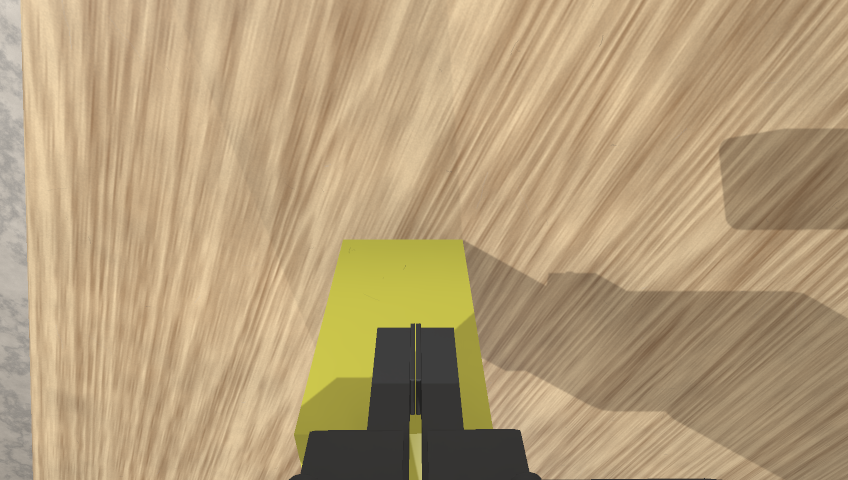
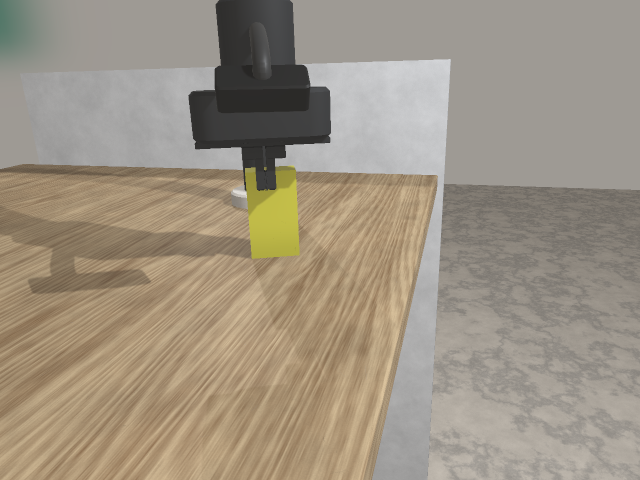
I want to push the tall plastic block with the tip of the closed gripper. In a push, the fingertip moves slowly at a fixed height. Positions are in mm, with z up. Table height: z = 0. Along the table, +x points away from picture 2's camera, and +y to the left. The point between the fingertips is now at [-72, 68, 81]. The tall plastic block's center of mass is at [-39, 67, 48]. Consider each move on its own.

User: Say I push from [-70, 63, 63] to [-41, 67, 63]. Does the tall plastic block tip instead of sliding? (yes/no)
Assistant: yes

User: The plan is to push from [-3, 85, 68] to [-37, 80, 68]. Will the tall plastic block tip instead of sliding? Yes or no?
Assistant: Yes

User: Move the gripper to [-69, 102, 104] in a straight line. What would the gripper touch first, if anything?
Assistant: Nothing

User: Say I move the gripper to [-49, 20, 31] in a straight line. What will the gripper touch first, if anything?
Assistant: The tall plastic block

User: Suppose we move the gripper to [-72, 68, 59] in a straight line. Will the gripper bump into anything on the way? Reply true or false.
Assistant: false

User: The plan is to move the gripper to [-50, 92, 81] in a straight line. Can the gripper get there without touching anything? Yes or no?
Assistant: No
